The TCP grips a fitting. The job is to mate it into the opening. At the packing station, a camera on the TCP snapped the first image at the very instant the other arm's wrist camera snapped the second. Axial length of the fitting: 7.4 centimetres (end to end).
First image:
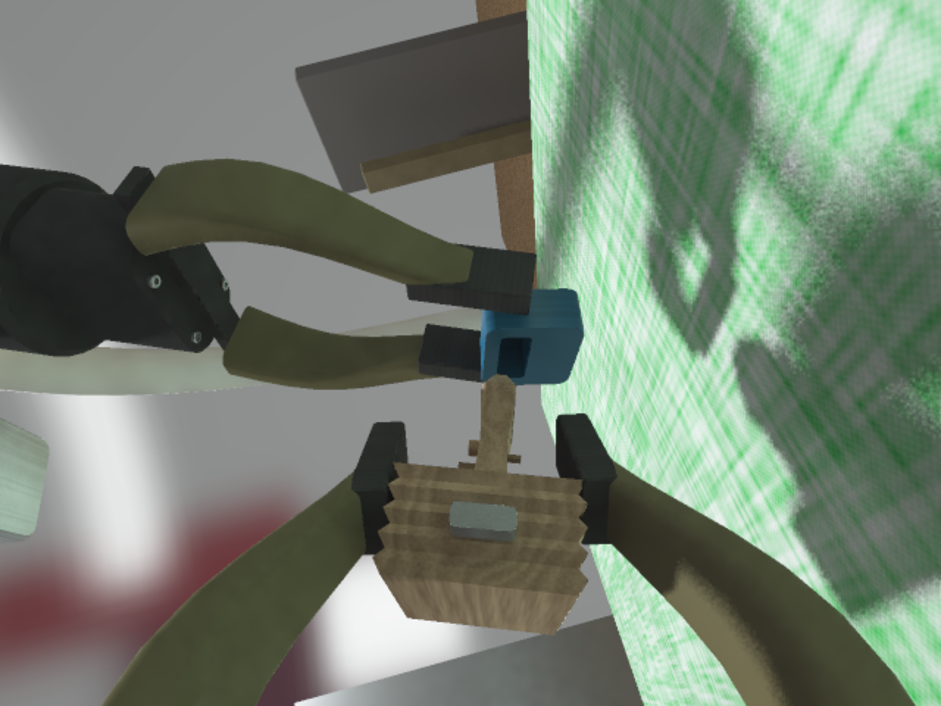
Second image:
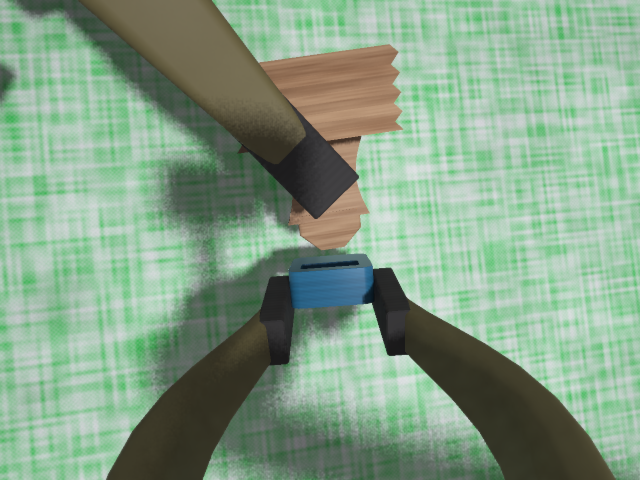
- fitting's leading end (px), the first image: (500, 383)
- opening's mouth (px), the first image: (513, 359)
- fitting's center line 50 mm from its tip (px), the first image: (487, 523)
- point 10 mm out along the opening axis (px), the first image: (515, 383)
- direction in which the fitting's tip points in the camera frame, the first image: [0.11, -0.81, 0.58]
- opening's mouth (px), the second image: (329, 264)
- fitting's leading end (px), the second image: (332, 247)
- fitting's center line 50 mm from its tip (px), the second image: (316, 131)
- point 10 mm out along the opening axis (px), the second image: (328, 243)
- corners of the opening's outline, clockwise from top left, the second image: (301, 264), (357, 260), (359, 264), (300, 269)
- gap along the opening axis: 9.0 mm
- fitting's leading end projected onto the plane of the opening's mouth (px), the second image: (333, 266)
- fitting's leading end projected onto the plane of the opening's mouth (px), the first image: (499, 362)
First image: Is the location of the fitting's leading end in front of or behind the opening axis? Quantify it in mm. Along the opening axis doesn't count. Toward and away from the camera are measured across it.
behind, 1.3 mm
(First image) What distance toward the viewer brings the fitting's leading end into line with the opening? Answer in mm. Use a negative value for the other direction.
1.3
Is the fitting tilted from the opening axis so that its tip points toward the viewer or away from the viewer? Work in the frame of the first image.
away
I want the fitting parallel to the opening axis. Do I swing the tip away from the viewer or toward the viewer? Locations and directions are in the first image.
toward
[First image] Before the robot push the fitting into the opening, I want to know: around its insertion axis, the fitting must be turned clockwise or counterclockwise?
Clockwise
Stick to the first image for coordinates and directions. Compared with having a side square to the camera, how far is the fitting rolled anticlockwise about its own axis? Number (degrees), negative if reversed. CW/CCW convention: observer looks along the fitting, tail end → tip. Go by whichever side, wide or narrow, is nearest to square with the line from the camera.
2
